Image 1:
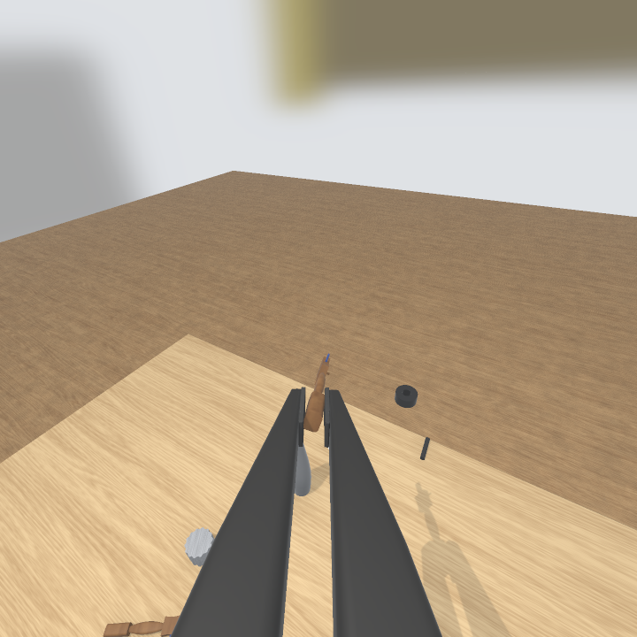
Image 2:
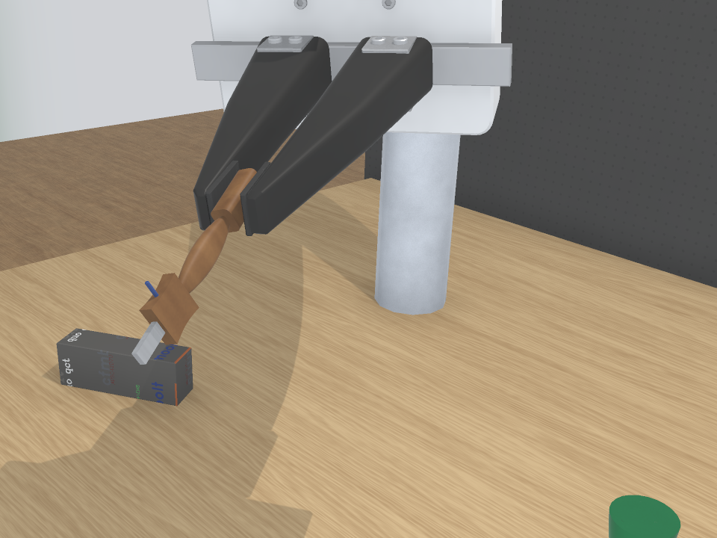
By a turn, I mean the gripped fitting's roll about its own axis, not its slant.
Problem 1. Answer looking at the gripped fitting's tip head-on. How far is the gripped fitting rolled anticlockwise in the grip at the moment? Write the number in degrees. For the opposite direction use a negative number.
+18
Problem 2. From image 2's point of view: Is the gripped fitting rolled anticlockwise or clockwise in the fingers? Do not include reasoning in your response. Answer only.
anticlockwise
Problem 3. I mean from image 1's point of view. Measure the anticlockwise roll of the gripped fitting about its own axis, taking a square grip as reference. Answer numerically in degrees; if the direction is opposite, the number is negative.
-18
